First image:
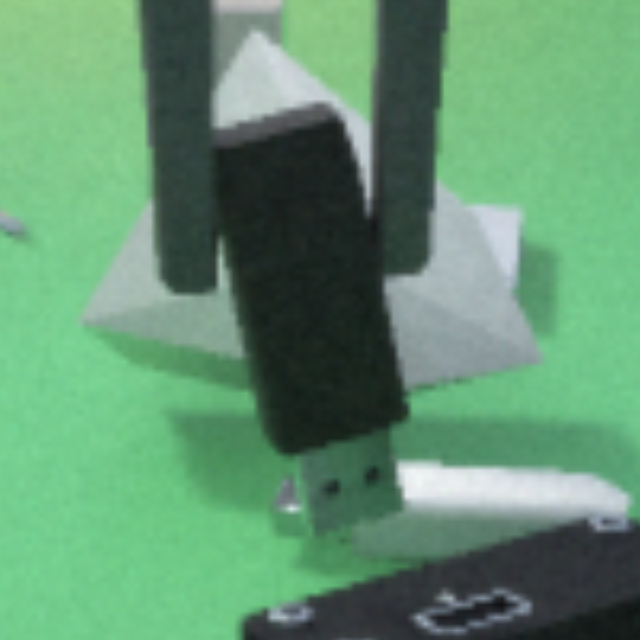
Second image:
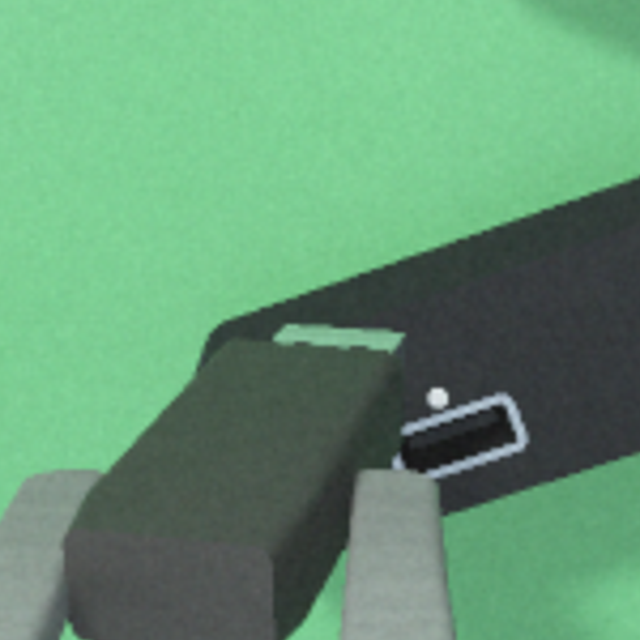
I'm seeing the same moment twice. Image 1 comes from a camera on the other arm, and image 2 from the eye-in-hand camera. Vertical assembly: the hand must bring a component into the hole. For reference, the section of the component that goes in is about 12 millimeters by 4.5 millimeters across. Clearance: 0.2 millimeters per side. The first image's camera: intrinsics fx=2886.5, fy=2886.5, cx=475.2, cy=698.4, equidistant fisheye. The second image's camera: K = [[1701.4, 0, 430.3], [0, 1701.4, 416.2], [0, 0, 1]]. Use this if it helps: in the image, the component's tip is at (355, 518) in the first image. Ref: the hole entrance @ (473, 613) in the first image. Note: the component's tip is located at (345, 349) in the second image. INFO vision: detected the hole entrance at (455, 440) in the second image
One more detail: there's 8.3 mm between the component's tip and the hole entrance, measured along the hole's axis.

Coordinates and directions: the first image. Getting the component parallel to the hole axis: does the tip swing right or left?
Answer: Left

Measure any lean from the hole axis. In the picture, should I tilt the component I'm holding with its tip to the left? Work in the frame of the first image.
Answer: Yes

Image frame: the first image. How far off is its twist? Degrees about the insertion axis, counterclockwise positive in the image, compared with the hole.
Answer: -20

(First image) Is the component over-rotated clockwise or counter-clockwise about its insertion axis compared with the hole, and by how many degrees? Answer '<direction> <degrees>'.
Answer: clockwise 20

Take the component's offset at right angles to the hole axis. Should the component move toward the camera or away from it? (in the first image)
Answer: toward

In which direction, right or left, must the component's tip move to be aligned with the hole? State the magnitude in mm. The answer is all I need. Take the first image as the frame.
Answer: 14.3 mm right

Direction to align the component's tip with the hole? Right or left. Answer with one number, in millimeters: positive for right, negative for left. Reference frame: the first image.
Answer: 14.3

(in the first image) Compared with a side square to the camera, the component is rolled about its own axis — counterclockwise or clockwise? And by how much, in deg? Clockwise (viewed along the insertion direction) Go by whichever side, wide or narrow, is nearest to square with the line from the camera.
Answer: Hard to tell from this view: probably between 3° clockwise and 28° counterclockwise. I'd look again from closer, or from another side.

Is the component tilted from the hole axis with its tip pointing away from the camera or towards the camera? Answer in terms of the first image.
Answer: Away

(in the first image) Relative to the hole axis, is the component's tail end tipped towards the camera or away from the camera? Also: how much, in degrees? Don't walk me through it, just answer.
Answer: 2° towards
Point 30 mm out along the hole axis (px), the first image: (478, 376)
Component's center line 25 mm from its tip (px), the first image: (315, 328)
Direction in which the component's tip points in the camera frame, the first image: [0.18, 0.88, 0.45]
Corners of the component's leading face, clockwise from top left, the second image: (284, 323), (406, 331), (406, 376), (286, 367)
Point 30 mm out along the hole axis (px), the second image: (460, 582)
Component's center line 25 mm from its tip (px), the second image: (272, 450)
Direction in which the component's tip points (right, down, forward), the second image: [0.20, -0.37, 0.91]
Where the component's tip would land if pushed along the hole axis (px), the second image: (349, 319)
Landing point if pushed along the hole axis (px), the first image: (355, 581)
